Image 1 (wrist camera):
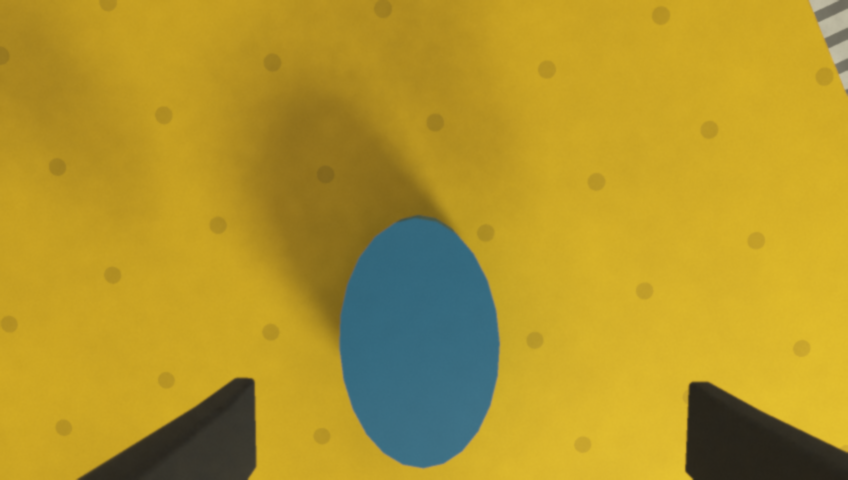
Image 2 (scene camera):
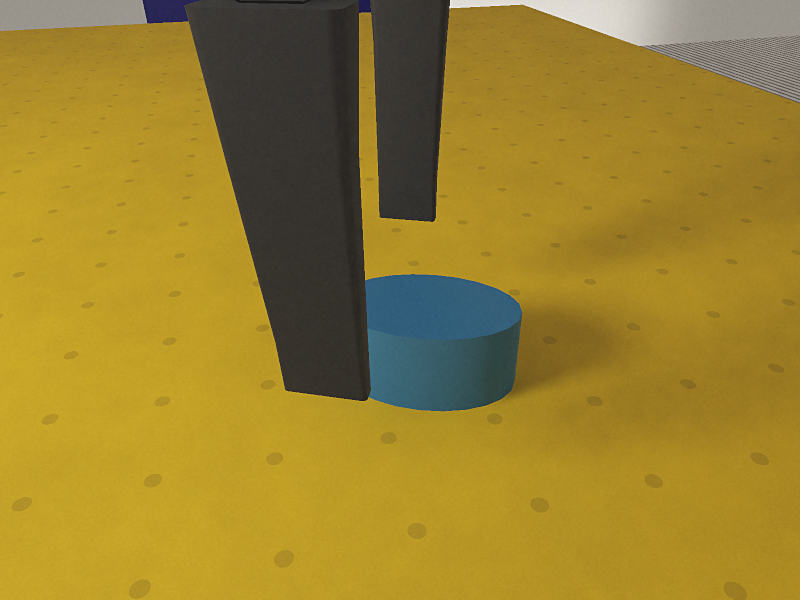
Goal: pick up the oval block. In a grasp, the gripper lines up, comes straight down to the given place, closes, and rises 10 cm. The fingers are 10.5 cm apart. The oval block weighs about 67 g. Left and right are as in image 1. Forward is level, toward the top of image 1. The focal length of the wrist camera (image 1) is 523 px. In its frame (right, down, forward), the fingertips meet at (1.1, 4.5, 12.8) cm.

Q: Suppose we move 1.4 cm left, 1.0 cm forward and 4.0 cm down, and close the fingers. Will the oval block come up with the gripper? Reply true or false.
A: true

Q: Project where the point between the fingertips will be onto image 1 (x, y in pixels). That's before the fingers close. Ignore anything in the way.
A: (415, 341)

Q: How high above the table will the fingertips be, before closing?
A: 0.7 cm
